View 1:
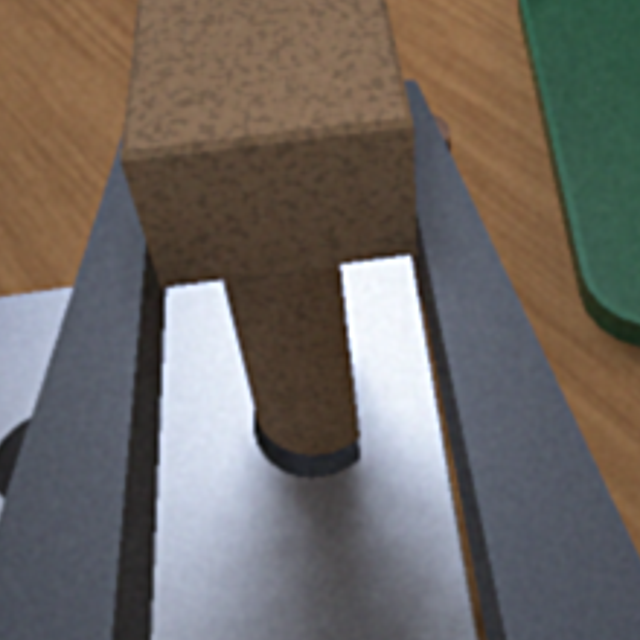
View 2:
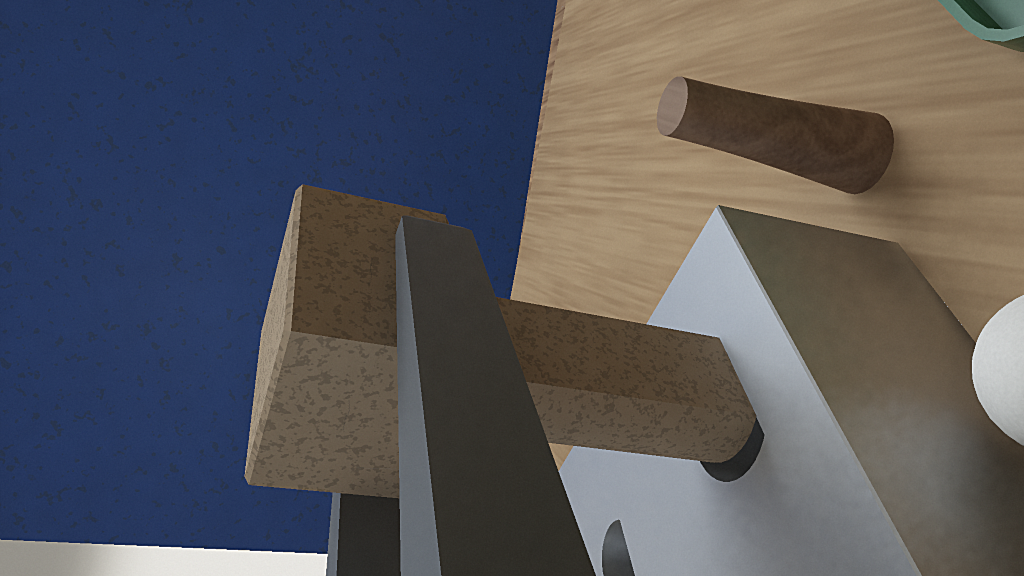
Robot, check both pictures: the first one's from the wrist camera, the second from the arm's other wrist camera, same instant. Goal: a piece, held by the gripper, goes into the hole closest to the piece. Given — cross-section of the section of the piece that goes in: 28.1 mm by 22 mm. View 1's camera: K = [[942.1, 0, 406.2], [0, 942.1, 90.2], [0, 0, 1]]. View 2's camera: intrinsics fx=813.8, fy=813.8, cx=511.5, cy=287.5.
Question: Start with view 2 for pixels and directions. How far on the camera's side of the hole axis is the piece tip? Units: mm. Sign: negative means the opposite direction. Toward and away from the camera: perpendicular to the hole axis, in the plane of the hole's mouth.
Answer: -3
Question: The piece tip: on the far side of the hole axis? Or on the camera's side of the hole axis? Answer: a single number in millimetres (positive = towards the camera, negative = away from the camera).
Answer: -3
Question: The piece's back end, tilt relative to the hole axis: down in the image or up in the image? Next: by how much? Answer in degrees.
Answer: up, 1°
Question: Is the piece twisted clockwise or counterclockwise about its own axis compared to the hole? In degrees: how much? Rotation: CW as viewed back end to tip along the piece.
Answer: counterclockwise, 1°
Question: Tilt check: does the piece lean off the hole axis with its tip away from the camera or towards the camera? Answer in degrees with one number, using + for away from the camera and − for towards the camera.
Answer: 1
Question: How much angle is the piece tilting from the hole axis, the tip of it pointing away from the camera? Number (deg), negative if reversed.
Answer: 1
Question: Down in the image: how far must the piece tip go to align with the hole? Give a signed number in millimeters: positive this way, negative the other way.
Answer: 4
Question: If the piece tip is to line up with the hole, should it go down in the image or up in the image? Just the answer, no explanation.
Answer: down
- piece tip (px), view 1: (318, 393)
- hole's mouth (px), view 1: (318, 413)
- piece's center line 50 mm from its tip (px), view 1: (295, 248)
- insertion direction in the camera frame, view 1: [0.06, 0.74, 0.67]
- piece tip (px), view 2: (718, 398)
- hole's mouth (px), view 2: (726, 415)
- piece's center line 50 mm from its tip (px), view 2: (510, 367)
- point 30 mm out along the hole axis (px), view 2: (602, 401)
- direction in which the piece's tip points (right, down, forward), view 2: [0.93, 0.17, 0.34]
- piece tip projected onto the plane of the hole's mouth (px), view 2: (720, 398)
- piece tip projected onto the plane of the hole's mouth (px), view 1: (318, 394)
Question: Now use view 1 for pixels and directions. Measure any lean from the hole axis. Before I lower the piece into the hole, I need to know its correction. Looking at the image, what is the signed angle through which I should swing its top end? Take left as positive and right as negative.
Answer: 2°
